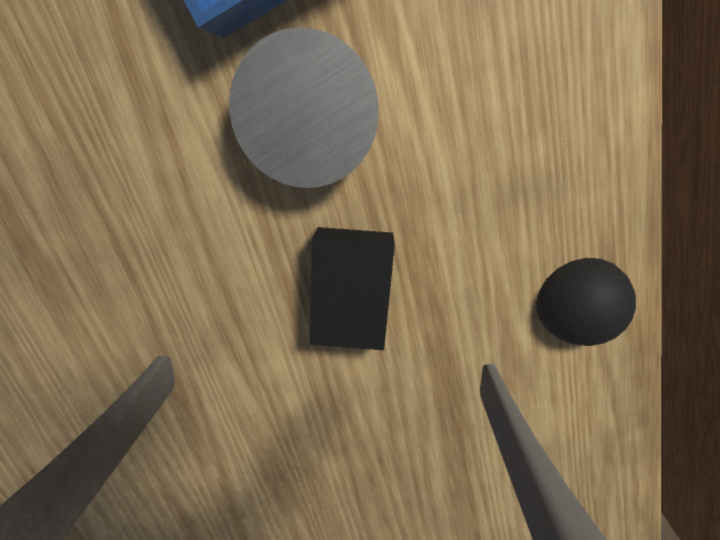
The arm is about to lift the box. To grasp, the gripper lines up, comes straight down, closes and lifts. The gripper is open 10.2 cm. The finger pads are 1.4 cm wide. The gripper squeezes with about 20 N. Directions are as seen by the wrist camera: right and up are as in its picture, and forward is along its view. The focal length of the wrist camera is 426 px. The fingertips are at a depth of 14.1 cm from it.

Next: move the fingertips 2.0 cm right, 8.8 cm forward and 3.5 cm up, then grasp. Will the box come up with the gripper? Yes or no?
Yes

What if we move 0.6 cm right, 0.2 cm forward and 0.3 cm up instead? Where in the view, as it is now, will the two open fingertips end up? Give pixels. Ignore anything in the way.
(193, 362) and (498, 369)

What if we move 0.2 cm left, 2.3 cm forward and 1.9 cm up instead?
(193, 307) and (458, 312)
